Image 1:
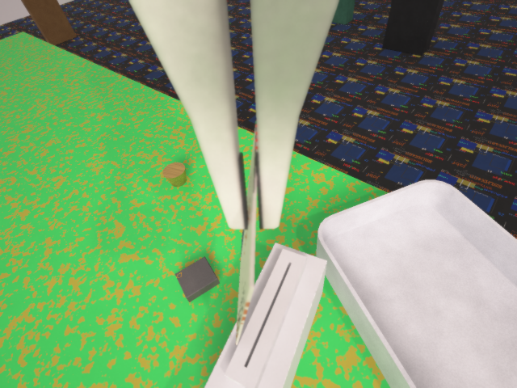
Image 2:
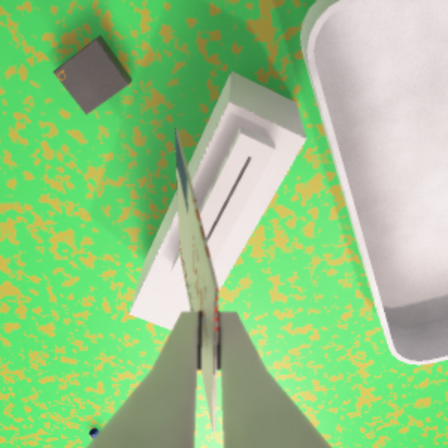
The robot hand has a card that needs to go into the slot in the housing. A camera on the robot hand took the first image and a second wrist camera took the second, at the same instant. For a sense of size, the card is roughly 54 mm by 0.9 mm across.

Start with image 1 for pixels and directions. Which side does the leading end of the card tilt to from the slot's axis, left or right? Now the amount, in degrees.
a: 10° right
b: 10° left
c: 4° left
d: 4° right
b
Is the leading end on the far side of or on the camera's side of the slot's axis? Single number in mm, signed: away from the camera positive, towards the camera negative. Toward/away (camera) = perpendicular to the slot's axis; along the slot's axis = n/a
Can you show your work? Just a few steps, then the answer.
Image 1: leading end at (239, 286), slot at (270, 309)
Image 2: leading end at (178, 194), slot at (219, 216)
Let g be the gap along the axis, d the offset away from image 1's camera, and s the offset to the right in image 1
s ≈ -11.3 mm
In image 1 it looks 13.9 mm out along the axis: 0.34 g + 0.94 d + 0.1 s = 13.9
In image 2 it looks -6.8 mm out along the axis: 0.46 g - 0.82 d - 0.33 s = -6.8
Solving: g = 3.4 mm, d = 14.8 mm
Answer: 14.8
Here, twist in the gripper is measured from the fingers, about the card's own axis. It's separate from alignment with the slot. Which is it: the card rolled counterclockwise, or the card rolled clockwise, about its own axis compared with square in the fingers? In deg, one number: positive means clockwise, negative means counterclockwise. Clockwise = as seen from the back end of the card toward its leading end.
0
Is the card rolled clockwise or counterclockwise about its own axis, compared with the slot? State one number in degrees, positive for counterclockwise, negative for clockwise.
24
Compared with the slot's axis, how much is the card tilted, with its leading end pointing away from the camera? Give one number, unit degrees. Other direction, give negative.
10
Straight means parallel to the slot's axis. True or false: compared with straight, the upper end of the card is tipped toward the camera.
True
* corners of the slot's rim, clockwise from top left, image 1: (288, 263), (291, 264), (247, 365), (245, 363)
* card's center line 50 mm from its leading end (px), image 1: (246, 244)
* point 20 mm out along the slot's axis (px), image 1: (266, 292)
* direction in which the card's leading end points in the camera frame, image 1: [-0.10, 0.57, 0.81]
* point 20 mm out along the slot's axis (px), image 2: (216, 242)
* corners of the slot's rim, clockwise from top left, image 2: (247, 158), (250, 159), (194, 267), (191, 266)
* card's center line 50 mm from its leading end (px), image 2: (196, 279)
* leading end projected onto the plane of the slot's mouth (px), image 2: (179, 190)
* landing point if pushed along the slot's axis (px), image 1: (240, 289)
